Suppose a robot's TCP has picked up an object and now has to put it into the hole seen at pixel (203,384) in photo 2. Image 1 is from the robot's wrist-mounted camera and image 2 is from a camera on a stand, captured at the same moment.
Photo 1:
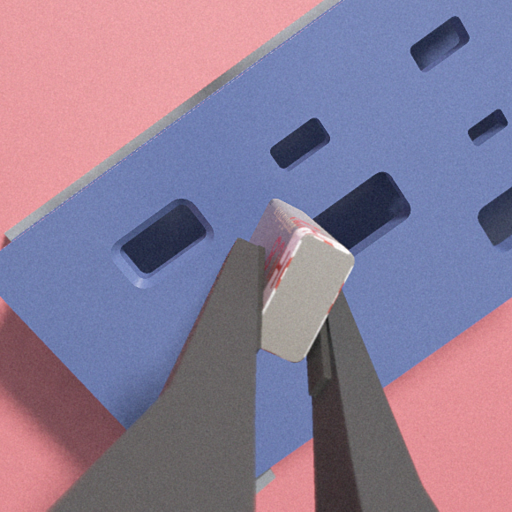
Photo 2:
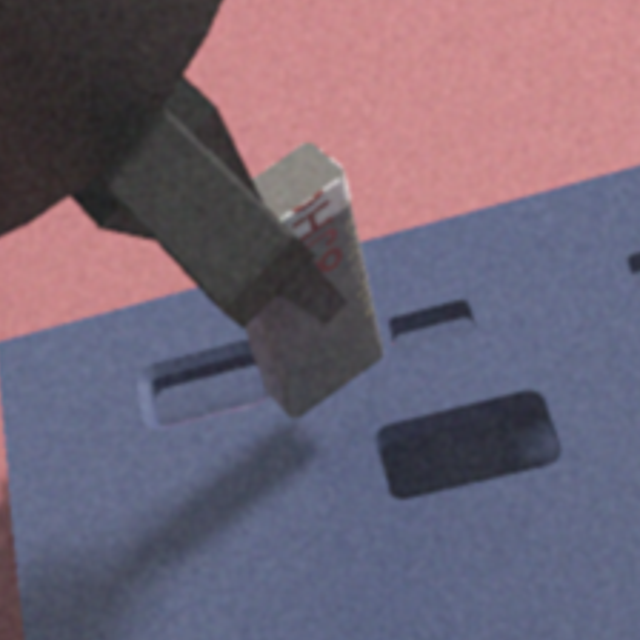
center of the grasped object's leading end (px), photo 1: x=270, y=243
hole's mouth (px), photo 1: x=162, y=244
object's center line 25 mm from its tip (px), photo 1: x=283, y=265
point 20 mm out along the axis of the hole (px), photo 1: x=156, y=266
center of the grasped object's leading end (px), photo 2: x=324, y=371
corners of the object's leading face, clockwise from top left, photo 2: x=260, y=387, x=353, y=321, x=388, y=355, x=294, y=423
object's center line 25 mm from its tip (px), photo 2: x=301, y=290
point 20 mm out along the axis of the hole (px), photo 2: x=176, y=332
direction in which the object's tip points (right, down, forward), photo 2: [0.29, 0.57, 0.77]
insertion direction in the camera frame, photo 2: [0.33, 0.52, 0.79]
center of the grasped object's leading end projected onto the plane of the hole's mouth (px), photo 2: x=339, y=410
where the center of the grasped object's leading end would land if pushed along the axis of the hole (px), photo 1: x=265, y=229

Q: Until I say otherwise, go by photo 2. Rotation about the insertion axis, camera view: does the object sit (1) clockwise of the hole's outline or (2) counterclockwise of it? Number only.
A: 2

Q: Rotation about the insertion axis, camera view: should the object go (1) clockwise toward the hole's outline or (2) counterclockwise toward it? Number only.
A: 1

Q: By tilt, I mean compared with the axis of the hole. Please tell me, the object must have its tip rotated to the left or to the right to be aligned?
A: To the right.

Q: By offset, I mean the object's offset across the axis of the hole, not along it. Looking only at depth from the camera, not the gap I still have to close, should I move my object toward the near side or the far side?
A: Toward the far side.

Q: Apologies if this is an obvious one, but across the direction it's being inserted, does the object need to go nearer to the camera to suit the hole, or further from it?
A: further

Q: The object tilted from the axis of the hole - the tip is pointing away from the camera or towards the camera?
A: towards

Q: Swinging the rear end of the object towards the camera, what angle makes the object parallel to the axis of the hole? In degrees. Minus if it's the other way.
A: 2
